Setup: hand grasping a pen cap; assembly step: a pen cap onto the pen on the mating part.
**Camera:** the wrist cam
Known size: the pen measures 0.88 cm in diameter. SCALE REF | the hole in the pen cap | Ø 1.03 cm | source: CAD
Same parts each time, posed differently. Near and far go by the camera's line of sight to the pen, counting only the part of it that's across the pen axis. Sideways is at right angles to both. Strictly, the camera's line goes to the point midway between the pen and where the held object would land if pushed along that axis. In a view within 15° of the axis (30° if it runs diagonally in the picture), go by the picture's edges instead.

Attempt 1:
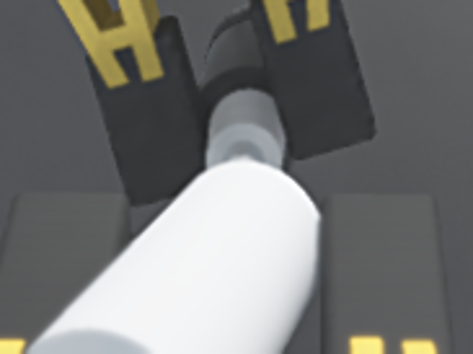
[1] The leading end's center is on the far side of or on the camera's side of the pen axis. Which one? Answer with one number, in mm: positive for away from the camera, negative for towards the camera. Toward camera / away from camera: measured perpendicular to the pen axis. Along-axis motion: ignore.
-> -0.6
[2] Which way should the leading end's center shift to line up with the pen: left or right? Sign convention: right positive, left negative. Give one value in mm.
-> -1.4
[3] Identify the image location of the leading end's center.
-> (249, 241)
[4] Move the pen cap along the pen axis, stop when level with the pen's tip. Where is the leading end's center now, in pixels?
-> (255, 182)

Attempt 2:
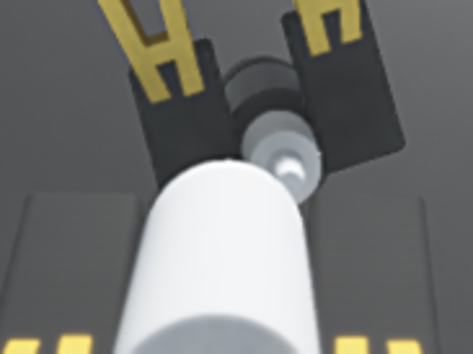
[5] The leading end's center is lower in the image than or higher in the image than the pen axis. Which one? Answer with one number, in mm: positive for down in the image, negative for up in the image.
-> 0.5
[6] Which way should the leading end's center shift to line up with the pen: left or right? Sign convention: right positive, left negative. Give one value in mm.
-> 7.2
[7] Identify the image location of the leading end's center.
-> (224, 242)
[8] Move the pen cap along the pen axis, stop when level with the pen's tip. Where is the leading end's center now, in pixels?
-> (220, 190)

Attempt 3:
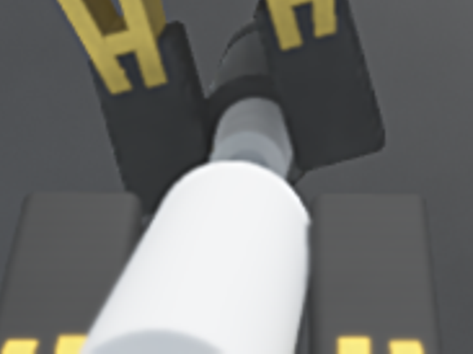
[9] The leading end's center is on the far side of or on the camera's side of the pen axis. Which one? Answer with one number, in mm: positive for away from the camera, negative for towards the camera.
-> -0.1
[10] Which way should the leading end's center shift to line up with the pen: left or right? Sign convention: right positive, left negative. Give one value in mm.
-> -0.4
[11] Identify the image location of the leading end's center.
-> (233, 241)
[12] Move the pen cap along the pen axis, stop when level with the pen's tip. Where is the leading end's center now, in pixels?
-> (244, 196)

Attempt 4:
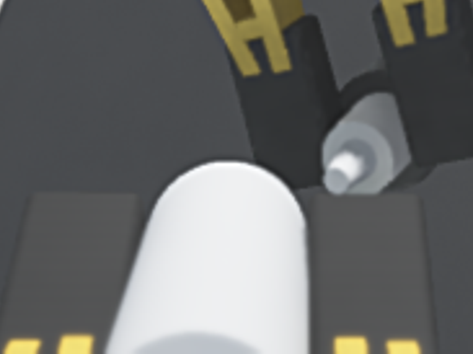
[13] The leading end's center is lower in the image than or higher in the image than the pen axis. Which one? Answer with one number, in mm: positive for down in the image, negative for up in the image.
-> -0.3
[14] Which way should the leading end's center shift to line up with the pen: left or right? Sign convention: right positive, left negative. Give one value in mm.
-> 3.8
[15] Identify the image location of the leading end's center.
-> (226, 241)
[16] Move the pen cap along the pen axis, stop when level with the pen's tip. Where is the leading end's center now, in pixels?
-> (301, 172)

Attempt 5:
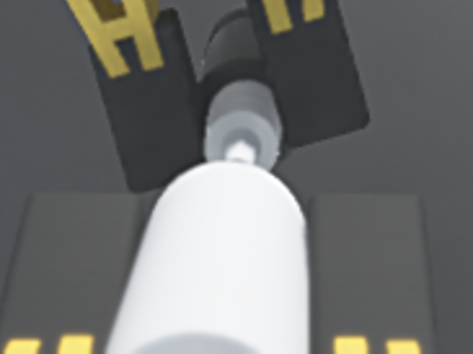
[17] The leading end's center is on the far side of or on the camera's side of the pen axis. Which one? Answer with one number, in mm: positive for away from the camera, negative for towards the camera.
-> 0.0
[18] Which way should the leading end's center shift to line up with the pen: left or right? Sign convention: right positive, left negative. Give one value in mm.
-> 0.0
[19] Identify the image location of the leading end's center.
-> (226, 241)
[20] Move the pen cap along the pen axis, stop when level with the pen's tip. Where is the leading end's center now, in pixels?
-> (237, 170)

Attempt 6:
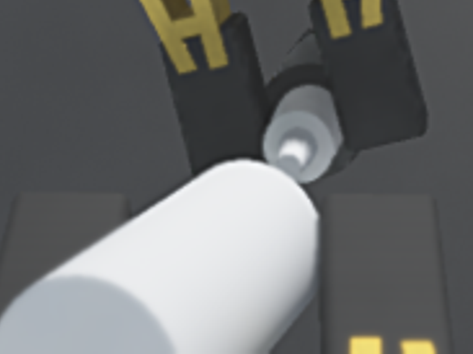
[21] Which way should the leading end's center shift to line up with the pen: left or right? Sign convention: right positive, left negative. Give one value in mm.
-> 0.1
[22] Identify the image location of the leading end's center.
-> (248, 244)
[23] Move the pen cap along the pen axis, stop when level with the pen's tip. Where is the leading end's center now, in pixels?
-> (288, 165)
